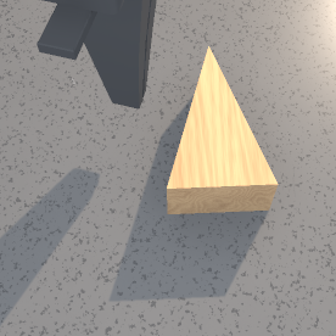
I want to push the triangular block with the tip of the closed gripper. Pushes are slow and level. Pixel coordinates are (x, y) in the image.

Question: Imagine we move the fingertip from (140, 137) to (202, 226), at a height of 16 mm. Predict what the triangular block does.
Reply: It slides, and turns counterclockwise by about 35° (seen from above).
